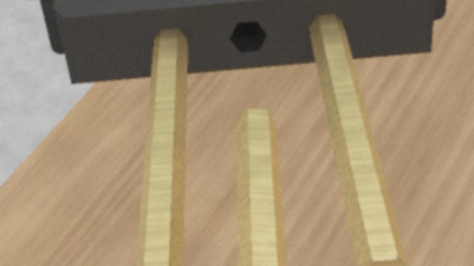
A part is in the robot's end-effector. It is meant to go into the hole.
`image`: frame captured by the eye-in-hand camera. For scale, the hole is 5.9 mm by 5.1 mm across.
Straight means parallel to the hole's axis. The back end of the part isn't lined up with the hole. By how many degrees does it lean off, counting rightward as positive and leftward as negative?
-2°
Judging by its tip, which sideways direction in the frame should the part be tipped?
Left
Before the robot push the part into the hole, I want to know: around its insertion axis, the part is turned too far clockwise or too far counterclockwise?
Too far clockwise
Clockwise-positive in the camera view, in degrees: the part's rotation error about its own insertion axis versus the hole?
9°
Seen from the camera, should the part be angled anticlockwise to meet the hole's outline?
Yes
